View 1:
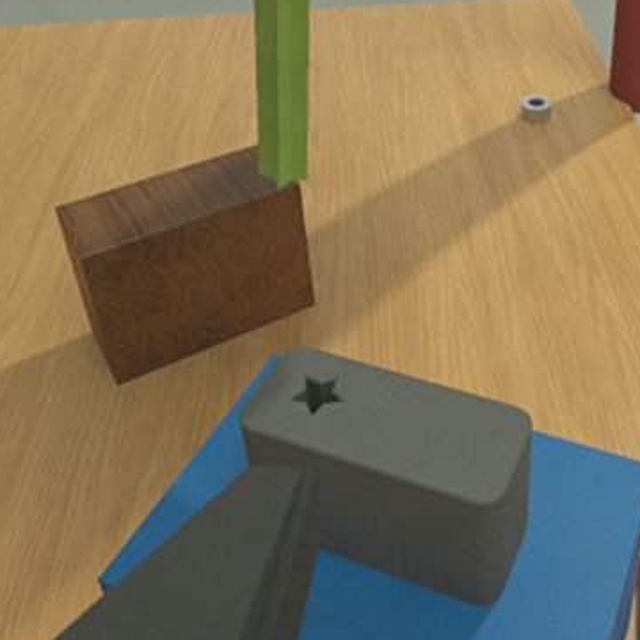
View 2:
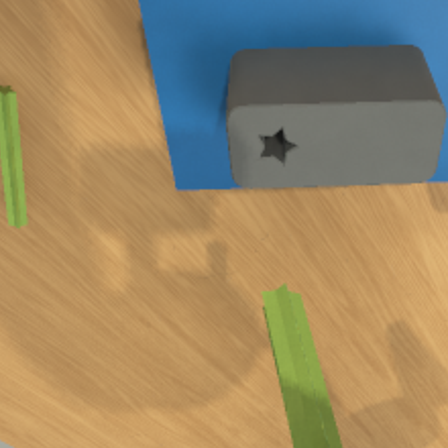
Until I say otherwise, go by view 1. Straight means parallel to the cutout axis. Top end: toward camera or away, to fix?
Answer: away
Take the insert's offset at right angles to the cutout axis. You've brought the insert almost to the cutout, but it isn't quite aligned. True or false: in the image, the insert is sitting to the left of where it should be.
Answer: True
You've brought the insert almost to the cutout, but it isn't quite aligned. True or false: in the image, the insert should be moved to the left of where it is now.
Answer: False
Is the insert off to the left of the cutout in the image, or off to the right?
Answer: It's off to the left.
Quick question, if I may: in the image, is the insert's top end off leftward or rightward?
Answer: It is off 5° rightward.
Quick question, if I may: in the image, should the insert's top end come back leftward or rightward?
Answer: It should come back 5° leftward.
